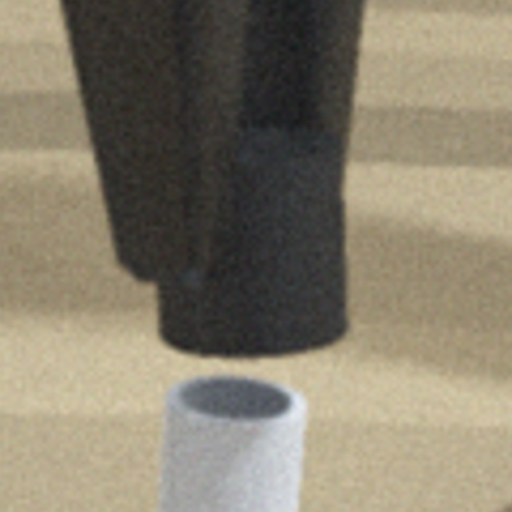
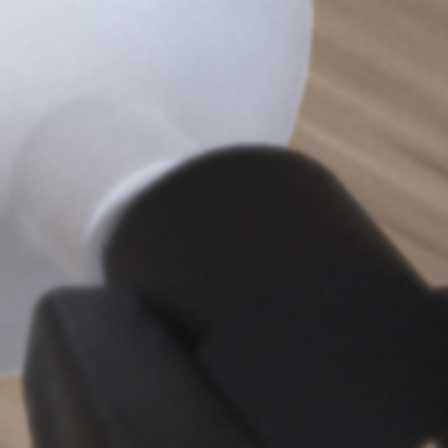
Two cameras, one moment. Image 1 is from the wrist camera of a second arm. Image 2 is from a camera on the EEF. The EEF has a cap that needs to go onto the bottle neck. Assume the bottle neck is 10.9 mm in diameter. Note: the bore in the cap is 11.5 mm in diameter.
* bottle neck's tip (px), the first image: x=235, y=398
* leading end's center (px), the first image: x=253, y=336
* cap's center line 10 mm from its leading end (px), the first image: x=248, y=207
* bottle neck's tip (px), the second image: x=174, y=248
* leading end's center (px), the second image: x=228, y=255
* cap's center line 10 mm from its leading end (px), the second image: x=290, y=342
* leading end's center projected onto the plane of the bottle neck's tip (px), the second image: x=191, y=223
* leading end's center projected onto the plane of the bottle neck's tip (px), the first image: x=248, y=405

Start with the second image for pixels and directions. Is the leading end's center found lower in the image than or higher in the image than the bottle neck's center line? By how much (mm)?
higher, 1.5 mm

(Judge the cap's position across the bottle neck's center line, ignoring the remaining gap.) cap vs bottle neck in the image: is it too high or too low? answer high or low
high

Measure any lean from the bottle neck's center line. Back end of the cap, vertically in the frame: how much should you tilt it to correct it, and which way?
8°, up

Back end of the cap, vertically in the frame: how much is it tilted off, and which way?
8°, down

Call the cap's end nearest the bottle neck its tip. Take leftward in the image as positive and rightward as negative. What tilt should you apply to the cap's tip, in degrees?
2°

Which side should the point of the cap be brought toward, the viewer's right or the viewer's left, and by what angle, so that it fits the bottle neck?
The viewer's left, 2°

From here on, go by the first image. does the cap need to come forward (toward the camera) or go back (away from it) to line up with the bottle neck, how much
back, 1.3 mm

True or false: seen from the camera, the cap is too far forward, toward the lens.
True
